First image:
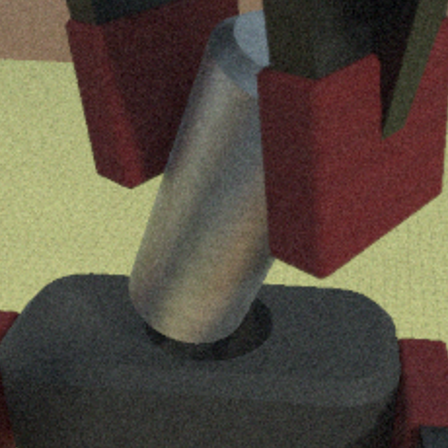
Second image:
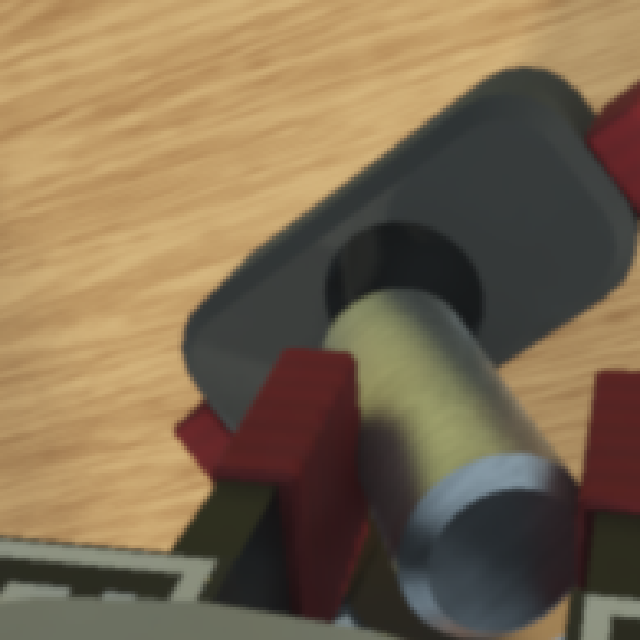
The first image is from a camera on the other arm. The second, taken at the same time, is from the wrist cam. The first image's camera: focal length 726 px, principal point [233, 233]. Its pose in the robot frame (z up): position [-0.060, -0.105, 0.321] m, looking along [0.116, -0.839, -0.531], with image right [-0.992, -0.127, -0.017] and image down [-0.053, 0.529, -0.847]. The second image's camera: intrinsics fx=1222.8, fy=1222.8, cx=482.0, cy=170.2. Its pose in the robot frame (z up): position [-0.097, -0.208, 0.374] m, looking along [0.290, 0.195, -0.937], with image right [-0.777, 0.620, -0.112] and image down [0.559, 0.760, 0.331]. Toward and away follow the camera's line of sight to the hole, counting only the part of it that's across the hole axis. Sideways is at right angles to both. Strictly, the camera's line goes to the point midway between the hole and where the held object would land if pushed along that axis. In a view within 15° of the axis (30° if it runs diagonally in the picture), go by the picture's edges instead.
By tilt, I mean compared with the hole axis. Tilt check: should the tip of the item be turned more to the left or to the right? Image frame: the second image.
right
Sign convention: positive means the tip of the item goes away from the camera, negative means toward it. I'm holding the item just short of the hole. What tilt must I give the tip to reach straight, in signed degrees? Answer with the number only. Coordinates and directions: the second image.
-13
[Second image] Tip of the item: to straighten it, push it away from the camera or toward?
Toward
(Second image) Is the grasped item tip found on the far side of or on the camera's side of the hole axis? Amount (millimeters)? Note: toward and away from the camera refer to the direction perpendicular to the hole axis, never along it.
3.5 mm to the far side
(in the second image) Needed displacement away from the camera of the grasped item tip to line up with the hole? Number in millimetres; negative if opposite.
-3.5
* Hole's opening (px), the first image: [209, 321]
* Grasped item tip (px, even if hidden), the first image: [185, 300]
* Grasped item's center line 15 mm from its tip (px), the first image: [220, 219]
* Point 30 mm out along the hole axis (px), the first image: [203, 99]
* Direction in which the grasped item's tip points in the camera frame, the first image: [-0.31, 0.66, 0.69]
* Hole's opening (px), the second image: [403, 299]
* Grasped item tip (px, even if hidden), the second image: [391, 353]
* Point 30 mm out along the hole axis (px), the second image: [321, 441]
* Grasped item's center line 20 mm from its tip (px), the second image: [442, 445]
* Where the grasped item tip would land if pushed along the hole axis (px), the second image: [402, 333]
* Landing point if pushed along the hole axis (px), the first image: [186, 332]
